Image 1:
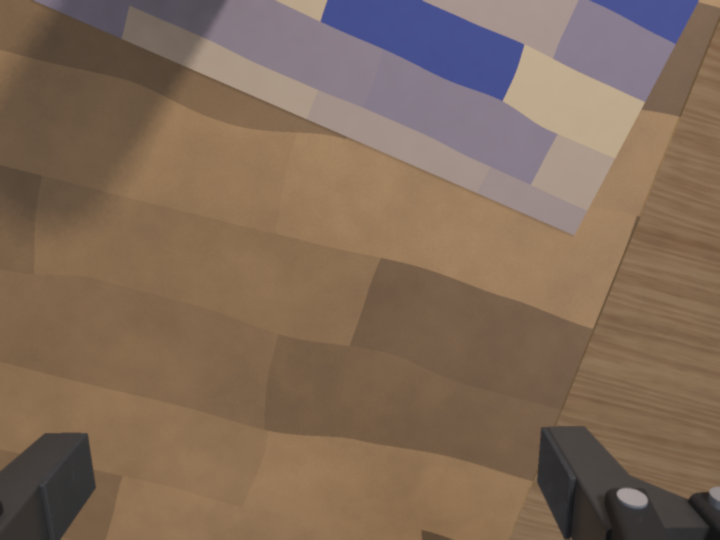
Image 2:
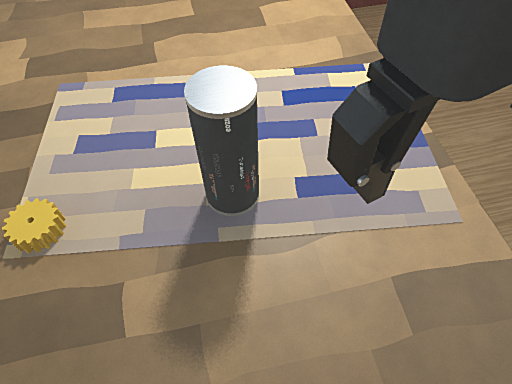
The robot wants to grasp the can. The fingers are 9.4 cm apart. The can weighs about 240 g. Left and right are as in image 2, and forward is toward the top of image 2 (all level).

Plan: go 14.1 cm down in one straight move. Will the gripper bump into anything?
No
